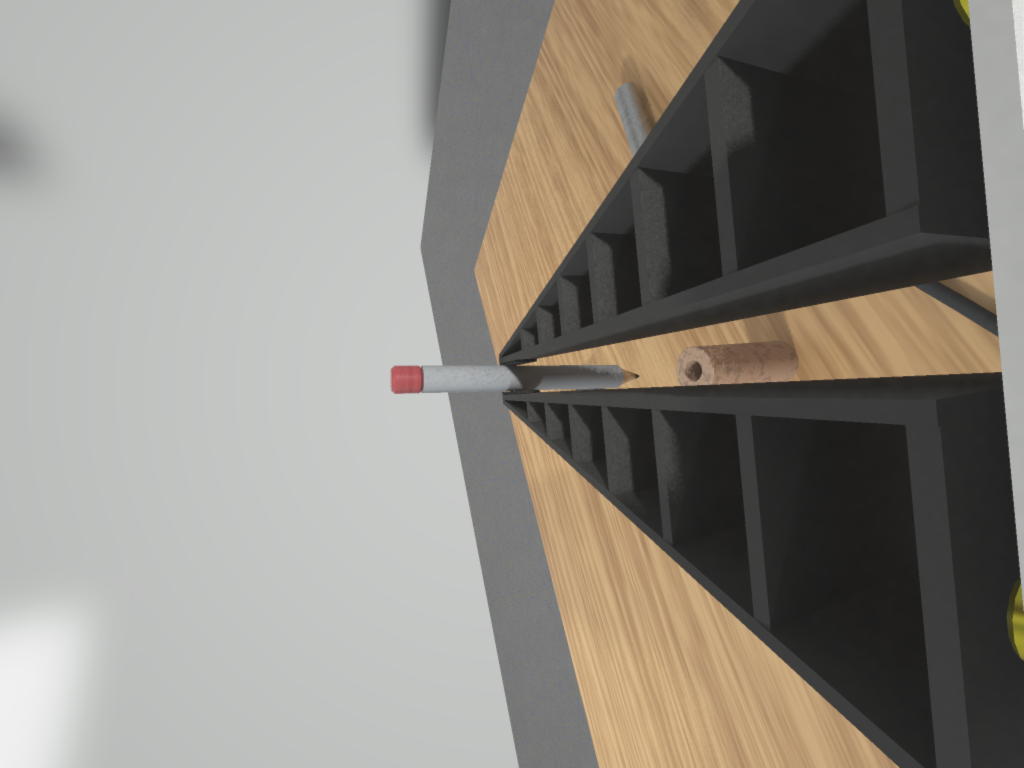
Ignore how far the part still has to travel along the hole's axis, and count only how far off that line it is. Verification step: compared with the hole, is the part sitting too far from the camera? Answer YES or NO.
NO
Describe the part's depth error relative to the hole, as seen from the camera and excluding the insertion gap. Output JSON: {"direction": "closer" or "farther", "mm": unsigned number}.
{"direction": "closer", "mm": 11.8}
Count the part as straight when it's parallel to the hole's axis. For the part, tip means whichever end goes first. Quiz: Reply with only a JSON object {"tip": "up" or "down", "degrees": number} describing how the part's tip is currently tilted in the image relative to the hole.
{"tip": "down", "degrees": 3.8}
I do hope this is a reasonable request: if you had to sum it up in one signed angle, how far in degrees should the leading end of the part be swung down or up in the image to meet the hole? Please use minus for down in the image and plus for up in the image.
+3.8°
